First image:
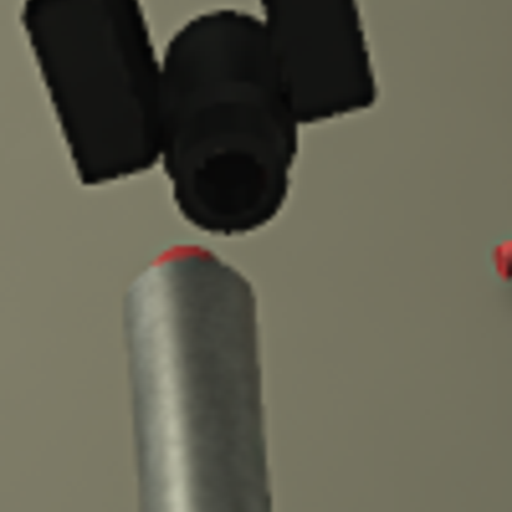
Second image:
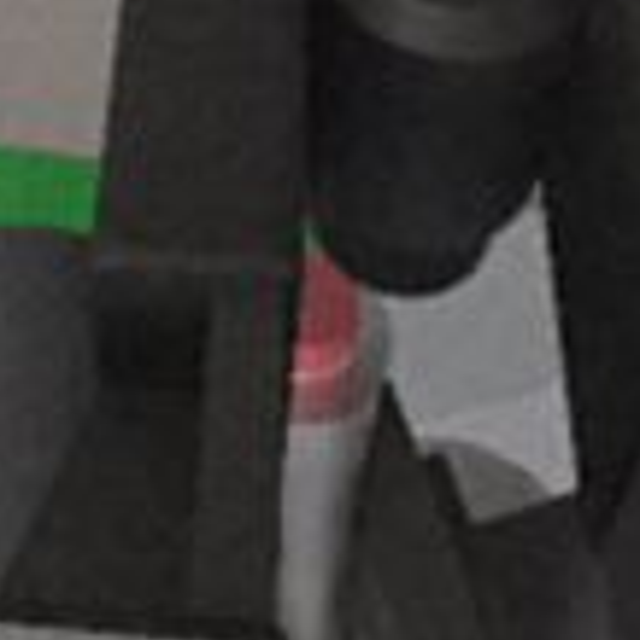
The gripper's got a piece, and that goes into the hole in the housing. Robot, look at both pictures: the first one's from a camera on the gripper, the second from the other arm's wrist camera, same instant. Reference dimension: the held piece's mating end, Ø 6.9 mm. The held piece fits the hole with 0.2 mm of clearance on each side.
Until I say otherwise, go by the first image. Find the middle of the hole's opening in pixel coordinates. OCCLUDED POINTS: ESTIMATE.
[230, 184]
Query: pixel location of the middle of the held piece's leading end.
[185, 274]
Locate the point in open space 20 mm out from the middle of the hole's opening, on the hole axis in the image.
[236, 292]
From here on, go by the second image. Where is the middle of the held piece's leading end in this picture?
[308, 298]
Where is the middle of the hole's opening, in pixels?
[399, 207]
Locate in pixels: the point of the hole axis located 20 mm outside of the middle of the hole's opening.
[372, 345]
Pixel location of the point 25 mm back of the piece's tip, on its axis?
[301, 426]
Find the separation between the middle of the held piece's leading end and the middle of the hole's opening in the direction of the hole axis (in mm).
14.3
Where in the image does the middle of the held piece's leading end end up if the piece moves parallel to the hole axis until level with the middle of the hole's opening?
[321, 195]
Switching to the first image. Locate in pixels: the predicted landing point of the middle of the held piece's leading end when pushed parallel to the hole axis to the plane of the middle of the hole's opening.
[185, 200]
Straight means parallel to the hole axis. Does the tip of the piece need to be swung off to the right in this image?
Yes.
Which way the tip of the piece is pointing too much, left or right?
It points too much to the left.
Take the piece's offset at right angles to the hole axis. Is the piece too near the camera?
No
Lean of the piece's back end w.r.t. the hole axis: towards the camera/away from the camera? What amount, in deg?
2° away
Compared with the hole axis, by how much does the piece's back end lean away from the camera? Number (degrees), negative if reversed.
2
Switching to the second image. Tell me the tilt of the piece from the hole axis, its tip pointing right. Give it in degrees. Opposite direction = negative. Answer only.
-1
